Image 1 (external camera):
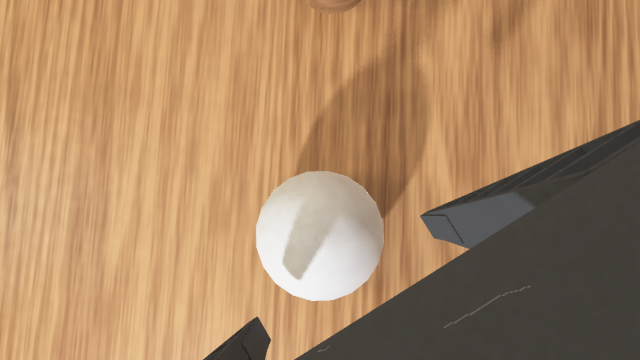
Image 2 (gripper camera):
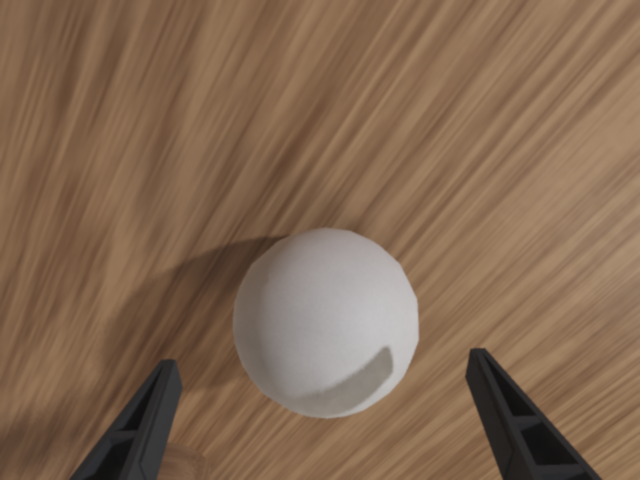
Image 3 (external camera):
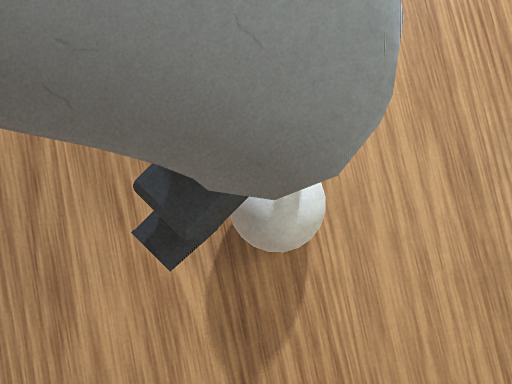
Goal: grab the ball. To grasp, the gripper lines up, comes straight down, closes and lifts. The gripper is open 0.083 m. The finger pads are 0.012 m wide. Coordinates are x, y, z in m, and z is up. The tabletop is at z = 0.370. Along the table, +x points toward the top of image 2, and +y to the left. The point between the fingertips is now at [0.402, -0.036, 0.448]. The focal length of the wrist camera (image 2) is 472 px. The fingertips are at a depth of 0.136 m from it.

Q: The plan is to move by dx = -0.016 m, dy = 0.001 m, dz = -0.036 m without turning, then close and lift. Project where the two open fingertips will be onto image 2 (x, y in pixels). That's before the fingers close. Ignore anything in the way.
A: [206, 329] and [430, 321]

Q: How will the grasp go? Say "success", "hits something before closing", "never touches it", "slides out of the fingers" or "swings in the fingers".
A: success

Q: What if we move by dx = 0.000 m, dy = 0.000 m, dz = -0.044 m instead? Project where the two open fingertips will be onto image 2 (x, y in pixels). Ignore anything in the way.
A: [207, 281] and [432, 273]

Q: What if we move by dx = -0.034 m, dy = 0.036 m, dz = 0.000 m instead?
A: [85, 449] and [340, 439]

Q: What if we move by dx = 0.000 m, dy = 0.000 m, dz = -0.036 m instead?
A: [203, 295] and [438, 286]

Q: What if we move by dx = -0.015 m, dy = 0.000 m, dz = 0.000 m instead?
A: [188, 408] and [460, 397]

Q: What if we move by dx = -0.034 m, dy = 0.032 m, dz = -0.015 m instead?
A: [112, 410] and [348, 401]

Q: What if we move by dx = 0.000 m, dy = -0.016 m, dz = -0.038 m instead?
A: [250, 290] and [481, 282]

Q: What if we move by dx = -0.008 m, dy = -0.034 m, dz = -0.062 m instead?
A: [301, 269] and [503, 262]
